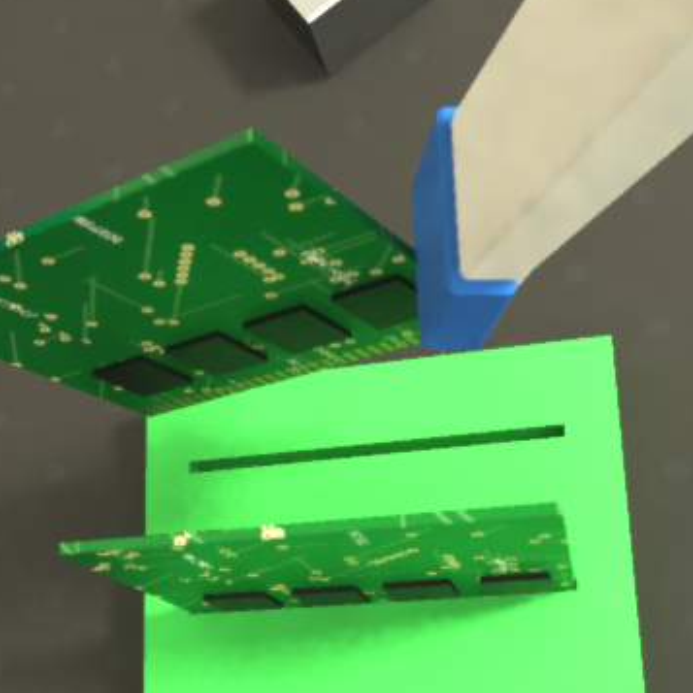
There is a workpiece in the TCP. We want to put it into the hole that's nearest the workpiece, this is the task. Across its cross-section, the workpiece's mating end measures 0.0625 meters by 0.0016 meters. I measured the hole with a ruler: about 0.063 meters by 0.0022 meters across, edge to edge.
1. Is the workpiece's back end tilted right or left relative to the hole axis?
left

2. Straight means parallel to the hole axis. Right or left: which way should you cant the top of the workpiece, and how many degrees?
Right, 20 degrees

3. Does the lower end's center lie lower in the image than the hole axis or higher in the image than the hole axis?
higher

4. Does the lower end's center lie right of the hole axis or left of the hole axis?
left

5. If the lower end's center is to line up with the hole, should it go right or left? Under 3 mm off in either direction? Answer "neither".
right

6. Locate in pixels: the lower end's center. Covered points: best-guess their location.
(306, 370)

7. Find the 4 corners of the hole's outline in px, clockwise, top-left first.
(192, 461), (560, 424), (561, 437), (192, 473)

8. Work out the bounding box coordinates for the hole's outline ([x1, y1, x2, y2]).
[192, 424, 561, 473]

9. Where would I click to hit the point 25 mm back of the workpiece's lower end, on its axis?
(201, 316)

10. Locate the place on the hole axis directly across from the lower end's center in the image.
(339, 408)

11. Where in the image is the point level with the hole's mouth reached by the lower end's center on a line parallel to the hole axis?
(337, 414)

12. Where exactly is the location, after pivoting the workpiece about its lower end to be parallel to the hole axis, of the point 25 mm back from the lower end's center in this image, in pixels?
(259, 304)
